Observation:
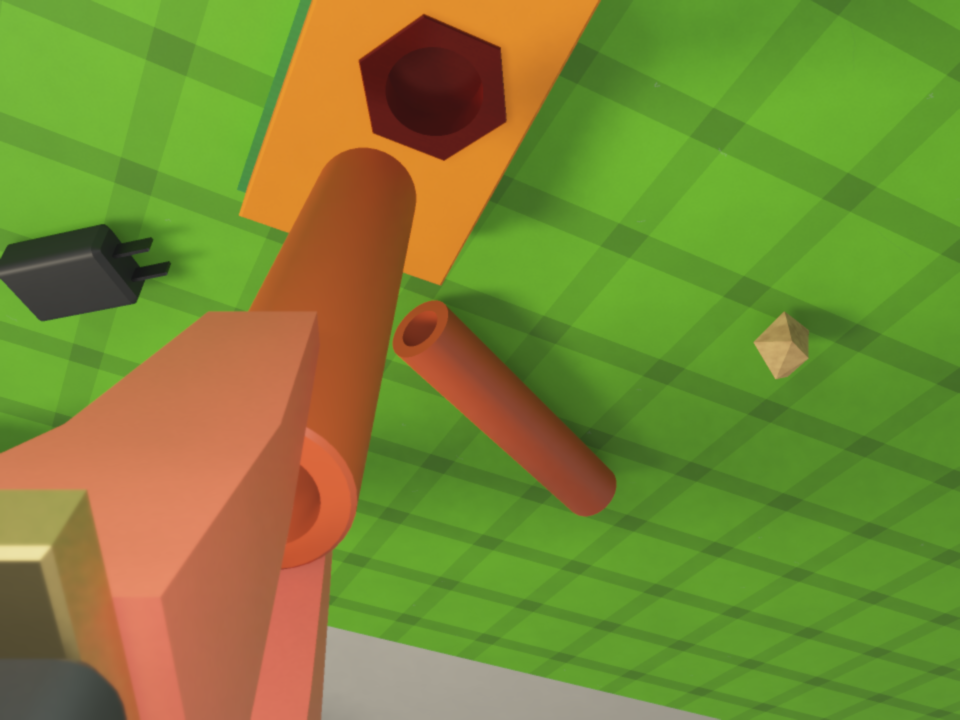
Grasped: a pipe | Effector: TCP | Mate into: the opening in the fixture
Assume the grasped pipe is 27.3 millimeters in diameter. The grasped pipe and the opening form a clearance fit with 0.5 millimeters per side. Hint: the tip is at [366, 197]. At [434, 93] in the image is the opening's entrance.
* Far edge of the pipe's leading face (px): [361, 243]
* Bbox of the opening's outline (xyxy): [385, 47, 483, 136]
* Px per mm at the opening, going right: 3.5
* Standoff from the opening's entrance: 0.0355 m
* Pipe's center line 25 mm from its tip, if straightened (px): [357, 254]
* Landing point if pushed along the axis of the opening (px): [376, 128]
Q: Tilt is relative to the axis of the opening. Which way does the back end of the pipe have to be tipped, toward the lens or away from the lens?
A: Away from the lens
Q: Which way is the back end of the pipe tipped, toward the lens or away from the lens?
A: Toward the lens
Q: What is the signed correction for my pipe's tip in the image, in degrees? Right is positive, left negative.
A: -3°
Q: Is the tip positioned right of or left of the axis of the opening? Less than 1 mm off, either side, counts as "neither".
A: Left
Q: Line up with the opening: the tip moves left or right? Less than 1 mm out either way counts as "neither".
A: Right
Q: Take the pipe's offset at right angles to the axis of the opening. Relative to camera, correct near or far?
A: Near
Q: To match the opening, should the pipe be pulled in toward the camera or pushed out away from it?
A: Pulled in
